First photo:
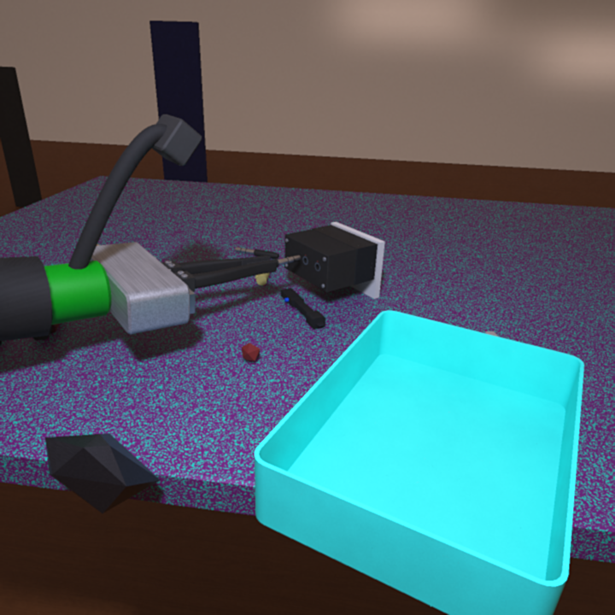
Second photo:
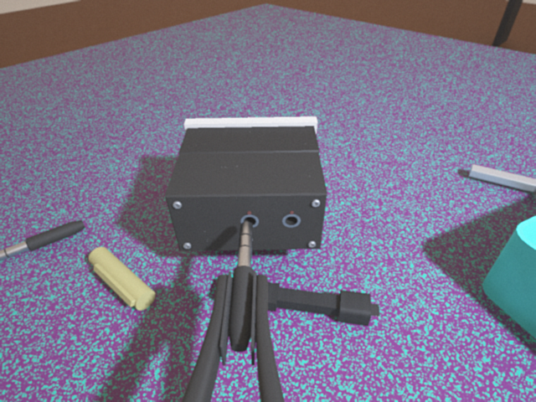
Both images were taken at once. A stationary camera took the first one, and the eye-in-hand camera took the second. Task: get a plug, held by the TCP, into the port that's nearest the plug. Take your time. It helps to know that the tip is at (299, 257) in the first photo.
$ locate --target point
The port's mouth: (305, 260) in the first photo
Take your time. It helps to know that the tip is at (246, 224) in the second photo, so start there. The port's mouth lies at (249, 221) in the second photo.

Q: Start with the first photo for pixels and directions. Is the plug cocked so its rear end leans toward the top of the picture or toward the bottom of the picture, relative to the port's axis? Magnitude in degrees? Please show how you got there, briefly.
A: Tip at (299, 257)
20 mm back along its center line: (284, 261)
If it were straight, that would be at (284, 261)
The difference has a component of 0.0 px toward the bottom of the picture
At about 0.94 px/mm, that's 0.0 / 0.94 = 0.0 mm
Its rear end leans asin(0.0 / 20) = 0° that way
So: 0 deg
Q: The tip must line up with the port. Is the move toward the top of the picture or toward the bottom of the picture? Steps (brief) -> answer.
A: Tip at (299, 257), port at (305, 260)
Gap along the axis ≈ 6.9 mm
Pushed straight in, it lands at (304, 256)
Its miss has a component of 4.0 px toward the top of the picture
Scale that way ≈ 0.91 px/mm
Offset = 4.0 / 0.91 = 4.4 mm
So: down
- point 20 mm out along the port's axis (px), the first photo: (290, 264)
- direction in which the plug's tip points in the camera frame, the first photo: [0.81, -0.24, 0.54]
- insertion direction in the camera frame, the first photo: [0.81, -0.24, 0.54]
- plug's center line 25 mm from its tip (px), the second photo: (244, 263)
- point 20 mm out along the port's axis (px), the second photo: (248, 249)
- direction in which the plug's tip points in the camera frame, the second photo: [0.00, -0.65, 0.76]
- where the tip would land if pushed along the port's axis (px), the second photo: (247, 215)
